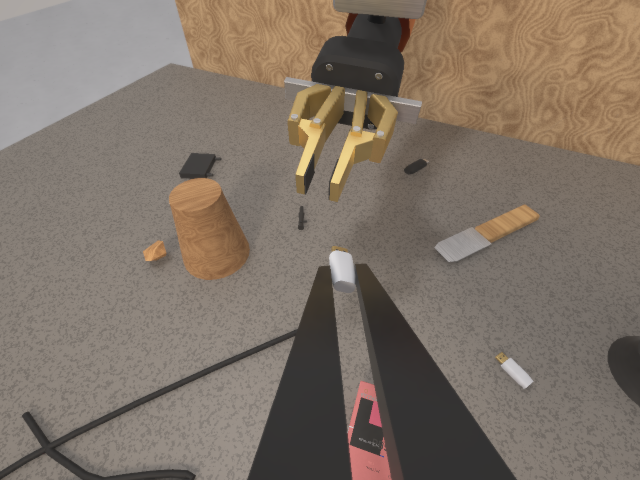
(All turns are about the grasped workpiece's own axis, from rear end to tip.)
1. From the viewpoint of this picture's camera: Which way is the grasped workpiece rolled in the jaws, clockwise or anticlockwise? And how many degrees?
19° clockwise
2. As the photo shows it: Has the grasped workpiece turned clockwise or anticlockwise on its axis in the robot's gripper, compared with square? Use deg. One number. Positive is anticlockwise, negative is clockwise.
-19
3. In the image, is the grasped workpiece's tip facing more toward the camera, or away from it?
Away
